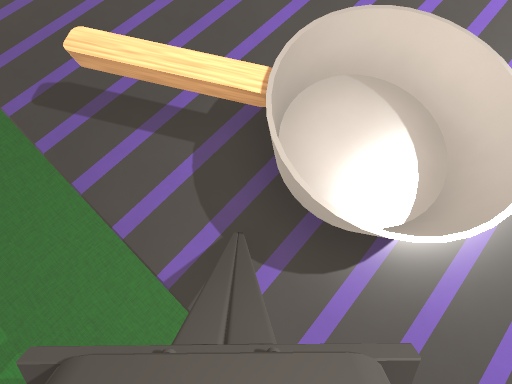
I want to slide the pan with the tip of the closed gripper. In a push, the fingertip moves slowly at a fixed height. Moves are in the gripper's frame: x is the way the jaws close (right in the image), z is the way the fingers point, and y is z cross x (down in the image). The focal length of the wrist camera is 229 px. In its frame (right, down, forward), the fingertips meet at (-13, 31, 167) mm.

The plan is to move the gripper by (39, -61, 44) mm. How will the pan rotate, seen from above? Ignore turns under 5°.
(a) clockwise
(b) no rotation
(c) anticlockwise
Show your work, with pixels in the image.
The push goes from (238, 233) to (288, 141).
In the image, it goes mostly up.
The center of mass is at (360, 131). Projected to the push's height, it's at (353, 139).
The push's line passes left of the center of mass.
Pushing up, left of the center of mass, turns it clockwise.
Answer: a

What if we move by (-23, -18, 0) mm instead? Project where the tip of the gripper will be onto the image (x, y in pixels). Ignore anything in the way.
(205, 212)
